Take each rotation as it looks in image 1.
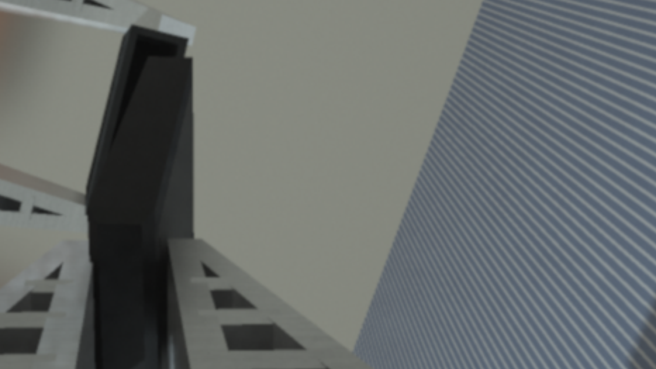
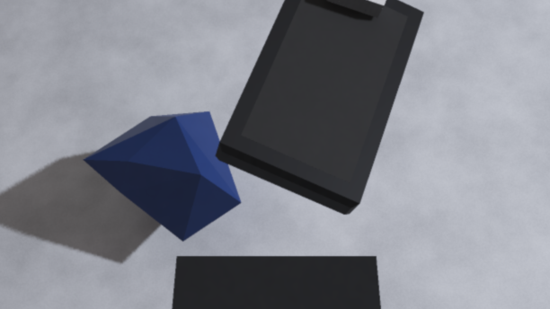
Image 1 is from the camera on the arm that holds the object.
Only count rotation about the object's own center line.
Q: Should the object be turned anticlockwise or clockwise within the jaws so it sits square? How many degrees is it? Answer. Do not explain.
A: 1° clockwise
